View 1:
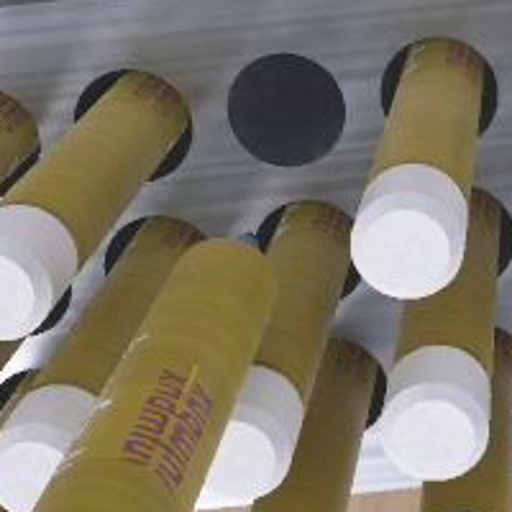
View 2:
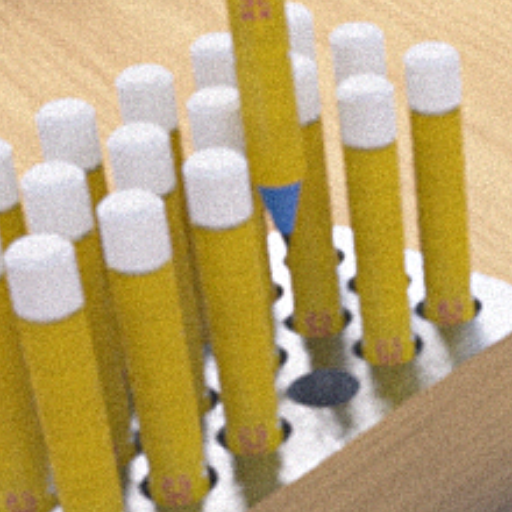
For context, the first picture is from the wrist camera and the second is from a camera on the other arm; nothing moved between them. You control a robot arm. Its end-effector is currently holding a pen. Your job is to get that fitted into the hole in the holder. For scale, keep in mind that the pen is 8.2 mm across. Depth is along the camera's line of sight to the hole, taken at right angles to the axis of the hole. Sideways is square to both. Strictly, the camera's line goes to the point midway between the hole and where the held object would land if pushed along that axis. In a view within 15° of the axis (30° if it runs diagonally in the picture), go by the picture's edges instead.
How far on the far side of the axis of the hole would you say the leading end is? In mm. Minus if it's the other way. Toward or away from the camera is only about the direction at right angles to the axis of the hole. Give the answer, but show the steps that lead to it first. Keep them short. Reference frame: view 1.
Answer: View 1: leading end at (250, 236), hole at (286, 110)
View 2: leading end at (286, 247), hole at (323, 388)
Let g be the gap along the axis, d the offset away from view 1's camera, and s the offset to the right in view 1
s ≈ 2.3 mm
In view 1 it looks 10.9 mm out along the axis: 0.3 g + 0.95 d - 0.02 s = 10.9
In view 2 it looks 21.2 mm out along the axis: 0.85 g + 0.52 d - 0.08 s = 21.2
Solving: g = 22.4 mm, d = 4.4 mm
Answer: 4.4
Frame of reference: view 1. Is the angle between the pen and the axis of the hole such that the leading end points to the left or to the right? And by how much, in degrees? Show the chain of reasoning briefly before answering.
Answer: Leading end at (250, 236)
30 mm back along its center line: (177, 385)
If it were straight, that would be at (177, 385)
The difference has a component of 0.0 px to the left
At about 14.97 px/mm, that's 0.0 / 14.97 = 0.0 mm
Its rear end leans asin(0.0 / 30) = 0° that way
Answer: 0°
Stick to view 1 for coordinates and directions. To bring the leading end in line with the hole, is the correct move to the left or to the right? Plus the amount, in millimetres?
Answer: Left, 2.3 mm
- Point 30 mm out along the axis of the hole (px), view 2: (302, 211)
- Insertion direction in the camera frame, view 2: [0.03, 0.82, 0.57]
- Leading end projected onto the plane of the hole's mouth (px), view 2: (302, 376)
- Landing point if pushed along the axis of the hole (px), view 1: (287, 160)
